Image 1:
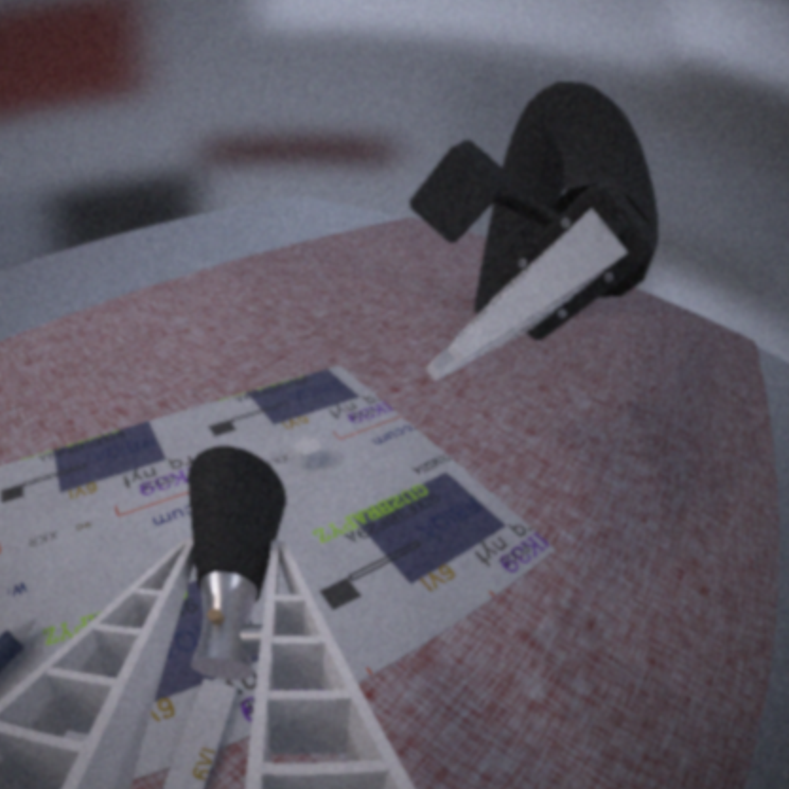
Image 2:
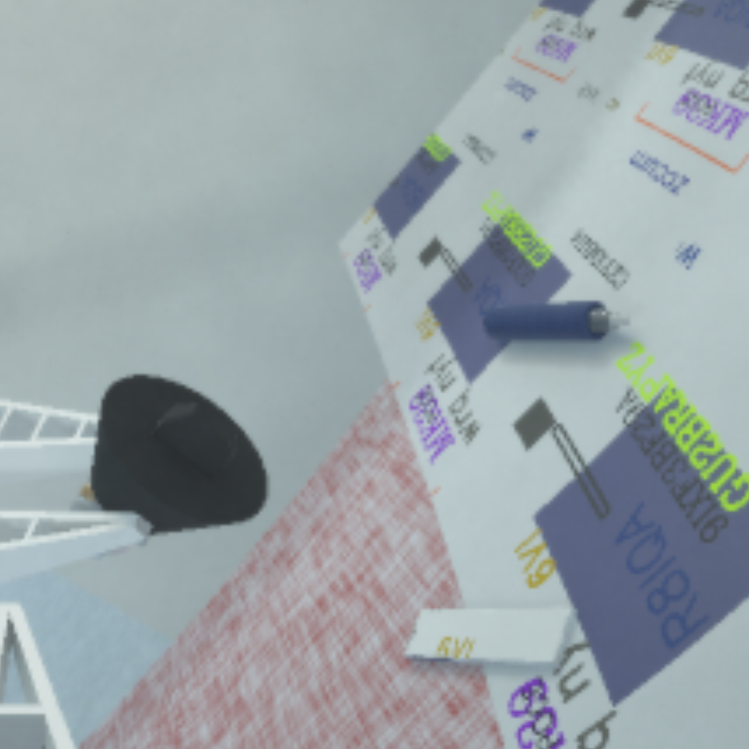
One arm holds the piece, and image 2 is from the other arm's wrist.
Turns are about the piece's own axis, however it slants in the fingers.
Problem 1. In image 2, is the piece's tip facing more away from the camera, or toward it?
toward
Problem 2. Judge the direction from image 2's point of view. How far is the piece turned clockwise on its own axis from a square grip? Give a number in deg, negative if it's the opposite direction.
8
